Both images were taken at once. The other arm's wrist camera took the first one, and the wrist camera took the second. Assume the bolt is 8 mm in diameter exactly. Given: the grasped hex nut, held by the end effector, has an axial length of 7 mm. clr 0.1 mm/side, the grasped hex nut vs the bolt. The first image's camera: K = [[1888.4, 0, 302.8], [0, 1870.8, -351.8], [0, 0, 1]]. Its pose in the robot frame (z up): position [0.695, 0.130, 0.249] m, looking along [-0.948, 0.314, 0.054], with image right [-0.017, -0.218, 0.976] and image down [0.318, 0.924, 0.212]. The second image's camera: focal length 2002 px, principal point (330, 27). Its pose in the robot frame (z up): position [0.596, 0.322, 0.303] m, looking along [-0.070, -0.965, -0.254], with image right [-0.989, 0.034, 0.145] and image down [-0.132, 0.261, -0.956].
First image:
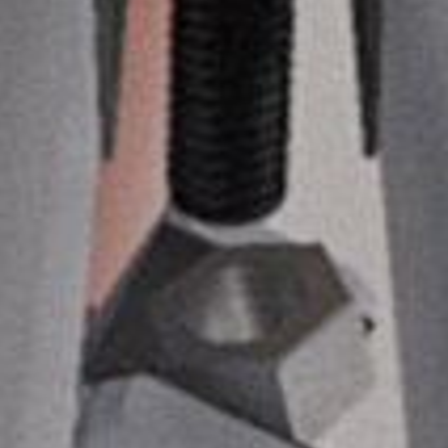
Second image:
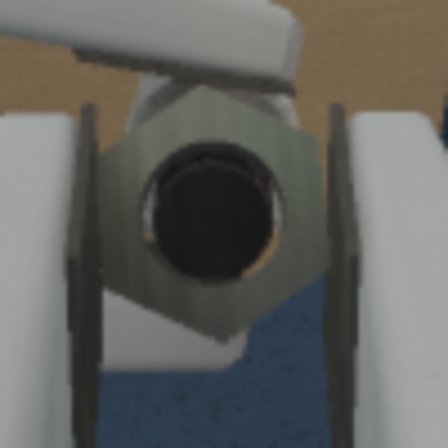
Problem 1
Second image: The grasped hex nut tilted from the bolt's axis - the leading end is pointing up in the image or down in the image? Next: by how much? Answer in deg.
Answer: 14° down
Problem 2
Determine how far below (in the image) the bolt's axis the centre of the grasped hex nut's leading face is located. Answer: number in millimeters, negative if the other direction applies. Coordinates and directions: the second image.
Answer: -1.5
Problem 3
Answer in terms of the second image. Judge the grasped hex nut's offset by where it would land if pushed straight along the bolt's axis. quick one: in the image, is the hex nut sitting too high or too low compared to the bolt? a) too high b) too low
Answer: a
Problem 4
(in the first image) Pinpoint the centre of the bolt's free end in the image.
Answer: (226, 193)
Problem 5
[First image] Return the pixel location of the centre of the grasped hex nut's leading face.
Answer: (246, 300)
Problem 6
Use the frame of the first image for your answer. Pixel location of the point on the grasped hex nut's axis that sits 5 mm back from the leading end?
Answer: (262, 364)
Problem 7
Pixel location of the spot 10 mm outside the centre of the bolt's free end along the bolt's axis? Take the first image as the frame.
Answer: (222, 323)
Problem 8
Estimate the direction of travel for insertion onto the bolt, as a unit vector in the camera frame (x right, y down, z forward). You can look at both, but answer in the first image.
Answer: [0.04, -0.95, -0.32]
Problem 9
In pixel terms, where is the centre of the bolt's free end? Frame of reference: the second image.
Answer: (213, 222)
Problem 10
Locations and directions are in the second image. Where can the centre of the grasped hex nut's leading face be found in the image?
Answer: (212, 220)
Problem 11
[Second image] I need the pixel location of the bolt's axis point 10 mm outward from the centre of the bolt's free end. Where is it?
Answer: (213, 253)
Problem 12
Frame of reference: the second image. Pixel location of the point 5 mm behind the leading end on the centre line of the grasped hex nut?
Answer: (212, 215)
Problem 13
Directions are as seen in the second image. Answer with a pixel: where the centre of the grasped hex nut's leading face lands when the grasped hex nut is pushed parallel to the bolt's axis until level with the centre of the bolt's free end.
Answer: (212, 198)
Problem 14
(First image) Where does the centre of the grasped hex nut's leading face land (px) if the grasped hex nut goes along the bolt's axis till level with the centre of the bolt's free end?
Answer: (250, 197)
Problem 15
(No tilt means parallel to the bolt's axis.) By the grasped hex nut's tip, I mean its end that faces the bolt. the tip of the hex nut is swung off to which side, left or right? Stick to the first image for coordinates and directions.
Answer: left
